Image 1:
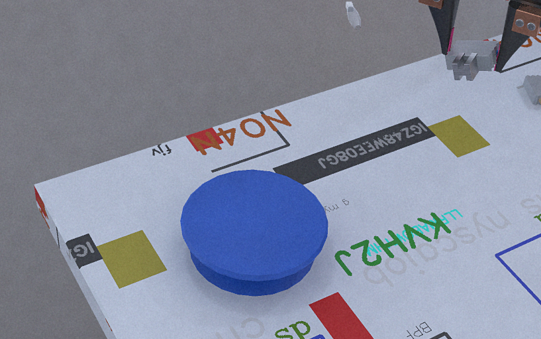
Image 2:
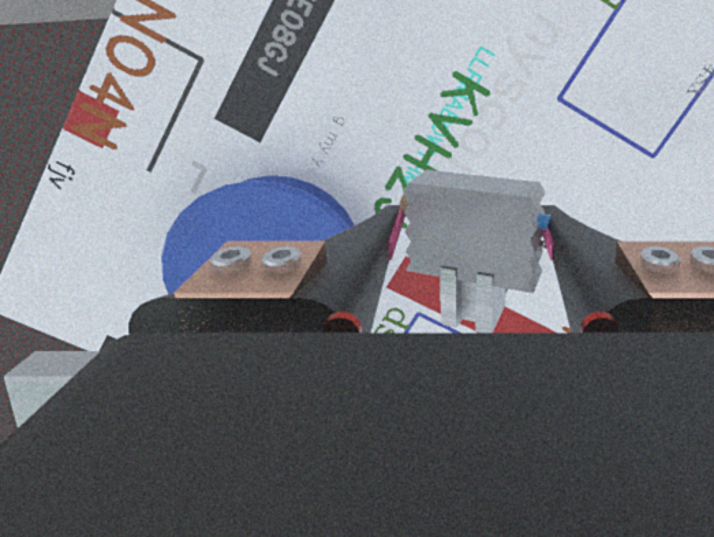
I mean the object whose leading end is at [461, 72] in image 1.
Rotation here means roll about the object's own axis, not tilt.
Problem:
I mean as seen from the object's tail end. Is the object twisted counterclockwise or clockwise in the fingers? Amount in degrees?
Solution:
clockwise, 18.6°
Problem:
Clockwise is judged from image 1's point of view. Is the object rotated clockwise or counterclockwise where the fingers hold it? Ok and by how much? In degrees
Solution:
counterclockwise, 18.6°
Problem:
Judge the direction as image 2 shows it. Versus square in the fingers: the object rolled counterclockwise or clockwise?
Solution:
clockwise
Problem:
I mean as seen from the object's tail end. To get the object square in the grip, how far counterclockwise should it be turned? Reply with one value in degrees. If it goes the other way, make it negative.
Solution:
18.6
